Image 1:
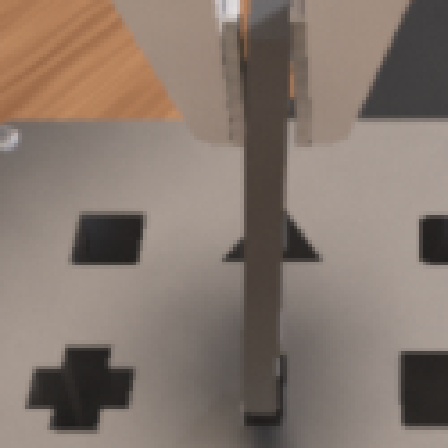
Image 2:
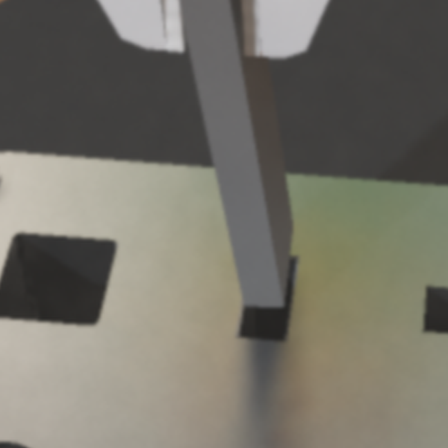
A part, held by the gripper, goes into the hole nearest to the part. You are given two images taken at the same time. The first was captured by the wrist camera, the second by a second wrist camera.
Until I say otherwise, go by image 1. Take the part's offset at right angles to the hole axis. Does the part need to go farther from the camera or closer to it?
Farther from the camera, by 2 mm.

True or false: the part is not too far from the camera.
True

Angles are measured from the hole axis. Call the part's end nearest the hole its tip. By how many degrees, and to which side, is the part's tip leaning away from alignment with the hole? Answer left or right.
4 degrees, left

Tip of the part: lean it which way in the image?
Right

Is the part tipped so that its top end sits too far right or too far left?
right

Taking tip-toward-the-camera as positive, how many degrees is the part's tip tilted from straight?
5 degrees

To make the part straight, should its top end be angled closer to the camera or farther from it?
It should be angled closer to the camera.

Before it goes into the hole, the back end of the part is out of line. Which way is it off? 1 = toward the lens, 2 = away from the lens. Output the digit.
2
